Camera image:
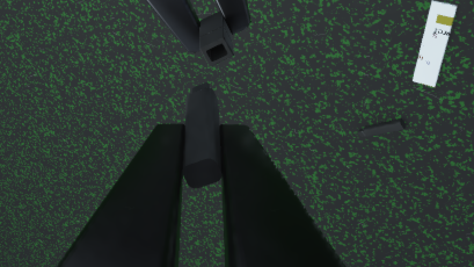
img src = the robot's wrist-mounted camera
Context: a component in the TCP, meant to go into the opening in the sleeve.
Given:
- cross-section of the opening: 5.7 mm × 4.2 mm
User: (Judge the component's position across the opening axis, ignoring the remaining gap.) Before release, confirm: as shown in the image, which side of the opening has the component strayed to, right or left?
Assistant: Left

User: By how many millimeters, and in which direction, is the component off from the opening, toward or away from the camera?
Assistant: 7.0 mm away from the camera

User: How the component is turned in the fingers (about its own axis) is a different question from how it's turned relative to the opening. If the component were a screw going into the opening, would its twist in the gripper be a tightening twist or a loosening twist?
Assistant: It would be a loosening twist of 23.2 degrees.
